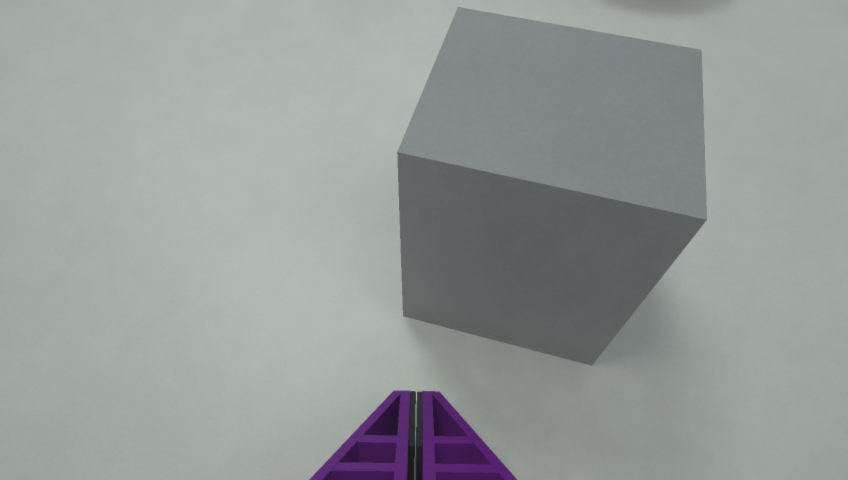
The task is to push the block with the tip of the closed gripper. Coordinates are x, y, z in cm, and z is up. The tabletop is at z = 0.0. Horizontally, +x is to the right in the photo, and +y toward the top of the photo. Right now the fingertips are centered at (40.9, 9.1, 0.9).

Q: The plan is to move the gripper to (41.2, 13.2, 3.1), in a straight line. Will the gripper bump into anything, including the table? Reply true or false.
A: true

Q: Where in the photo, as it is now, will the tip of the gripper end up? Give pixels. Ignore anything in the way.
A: (430, 199)

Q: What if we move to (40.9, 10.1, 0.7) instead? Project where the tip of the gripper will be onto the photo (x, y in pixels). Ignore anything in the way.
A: (416, 371)

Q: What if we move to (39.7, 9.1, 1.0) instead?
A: (357, 409)
